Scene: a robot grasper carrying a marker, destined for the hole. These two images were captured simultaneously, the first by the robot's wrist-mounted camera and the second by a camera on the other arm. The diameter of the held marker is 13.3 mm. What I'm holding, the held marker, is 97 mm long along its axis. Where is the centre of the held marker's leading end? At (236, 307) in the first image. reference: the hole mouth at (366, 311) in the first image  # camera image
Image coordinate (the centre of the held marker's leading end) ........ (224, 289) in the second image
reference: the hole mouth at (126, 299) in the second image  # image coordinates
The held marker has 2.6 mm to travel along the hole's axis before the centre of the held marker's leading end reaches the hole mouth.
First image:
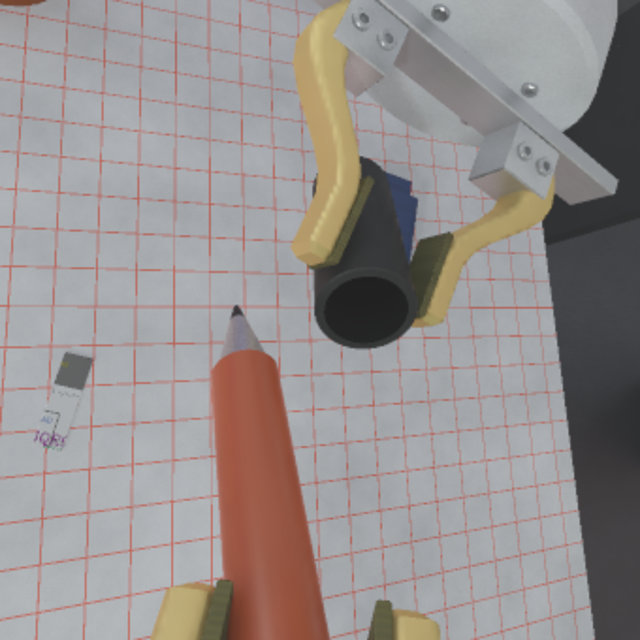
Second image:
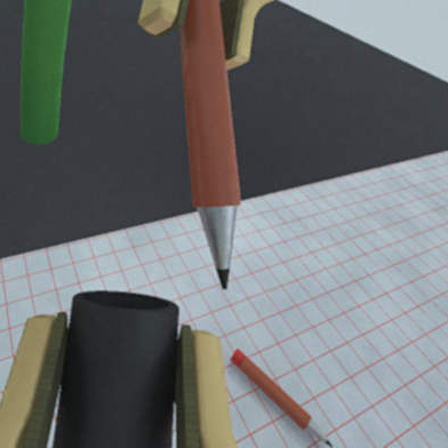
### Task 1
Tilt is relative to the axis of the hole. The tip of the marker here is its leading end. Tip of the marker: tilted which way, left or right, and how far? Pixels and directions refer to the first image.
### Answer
9.9° to the left
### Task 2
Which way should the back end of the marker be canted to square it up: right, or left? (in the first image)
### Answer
It should be canted left.
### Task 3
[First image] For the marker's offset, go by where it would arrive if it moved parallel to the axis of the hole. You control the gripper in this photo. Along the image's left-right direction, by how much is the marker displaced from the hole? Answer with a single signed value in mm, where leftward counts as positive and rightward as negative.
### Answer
+30 mm
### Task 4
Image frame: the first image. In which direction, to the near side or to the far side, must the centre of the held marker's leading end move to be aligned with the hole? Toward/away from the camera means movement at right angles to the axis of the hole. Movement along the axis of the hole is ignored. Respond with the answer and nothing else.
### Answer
far side
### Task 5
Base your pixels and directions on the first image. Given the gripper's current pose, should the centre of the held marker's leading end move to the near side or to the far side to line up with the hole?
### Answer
far side
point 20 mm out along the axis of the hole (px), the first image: (374, 371)
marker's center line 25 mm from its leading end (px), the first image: (246, 386)
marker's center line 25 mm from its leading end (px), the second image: (215, 193)
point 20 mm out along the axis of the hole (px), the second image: (134, 210)
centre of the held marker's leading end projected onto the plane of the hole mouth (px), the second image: (224, 299)
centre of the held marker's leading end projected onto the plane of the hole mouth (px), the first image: (237, 300)
